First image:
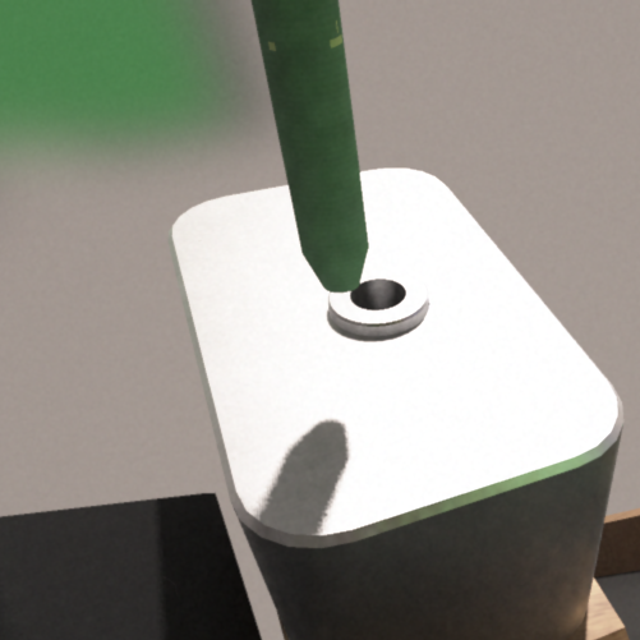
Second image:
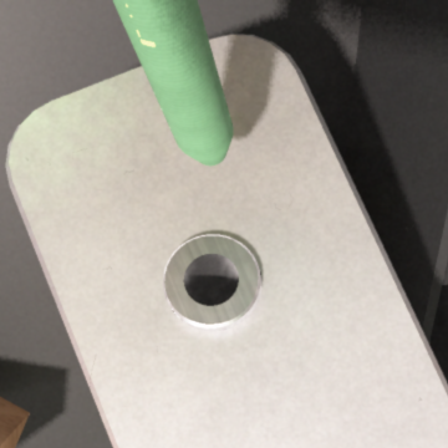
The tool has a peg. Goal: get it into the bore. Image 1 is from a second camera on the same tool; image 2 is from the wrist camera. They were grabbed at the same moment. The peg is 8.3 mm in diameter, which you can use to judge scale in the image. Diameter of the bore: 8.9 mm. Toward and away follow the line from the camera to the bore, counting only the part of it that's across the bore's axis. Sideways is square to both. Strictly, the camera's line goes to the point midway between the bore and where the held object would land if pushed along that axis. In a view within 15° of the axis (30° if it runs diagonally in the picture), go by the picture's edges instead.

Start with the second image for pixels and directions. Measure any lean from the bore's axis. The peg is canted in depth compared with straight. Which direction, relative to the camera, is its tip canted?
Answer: Away from the camera
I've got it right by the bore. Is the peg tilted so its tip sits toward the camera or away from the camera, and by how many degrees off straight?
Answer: Tip away from the camera, 2°
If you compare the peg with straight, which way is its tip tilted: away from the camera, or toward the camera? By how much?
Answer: Away from the camera, 2 degrees
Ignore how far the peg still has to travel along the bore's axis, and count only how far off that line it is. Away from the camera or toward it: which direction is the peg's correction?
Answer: Toward the camera.
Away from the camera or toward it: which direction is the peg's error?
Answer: Away from the camera.
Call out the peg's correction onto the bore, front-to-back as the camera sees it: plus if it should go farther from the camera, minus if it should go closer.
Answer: -13.4 mm
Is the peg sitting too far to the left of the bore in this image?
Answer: No
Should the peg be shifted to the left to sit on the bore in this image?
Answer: Yes
